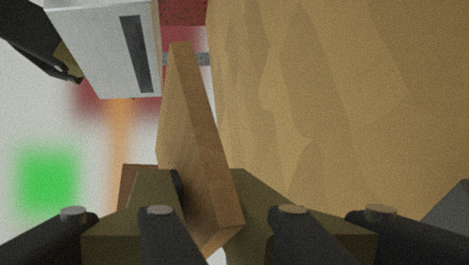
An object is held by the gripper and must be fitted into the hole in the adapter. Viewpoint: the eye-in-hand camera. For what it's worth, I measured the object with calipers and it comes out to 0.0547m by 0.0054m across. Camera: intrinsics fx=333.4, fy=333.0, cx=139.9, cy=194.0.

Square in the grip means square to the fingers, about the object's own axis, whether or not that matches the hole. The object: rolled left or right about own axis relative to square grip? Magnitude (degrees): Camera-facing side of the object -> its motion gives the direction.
3° right
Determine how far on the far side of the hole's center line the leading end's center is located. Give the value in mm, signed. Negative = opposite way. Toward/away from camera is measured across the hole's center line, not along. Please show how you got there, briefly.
Leading end at x=168, y=107, hole at x=140, y=63
Gap along the axis ≈ 19.6 mm
Pushed straight in, it lands at x=167, y=50
Its miss has a component of 11.7 px closer to the camera
Scale that way ≈ 1.44 px/mm
Offset = 11.7 / 1.44 = 8.1 mm
=> -8.1
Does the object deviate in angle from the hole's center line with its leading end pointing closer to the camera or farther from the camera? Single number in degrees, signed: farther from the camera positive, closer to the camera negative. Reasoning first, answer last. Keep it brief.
If it were straight, the object would be seen about 70° from end-on
It's seen about 55° from end-on
Its back end leans 70 - 55 = 15° closer to the camera, so its leading end points farther from the camera
=> 15
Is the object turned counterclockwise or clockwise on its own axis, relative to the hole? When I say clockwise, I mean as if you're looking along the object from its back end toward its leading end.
clockwise
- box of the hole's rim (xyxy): [118, 14, 154, 93]
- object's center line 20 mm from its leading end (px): x=181, y=161
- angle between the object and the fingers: 51°
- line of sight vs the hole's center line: 63°
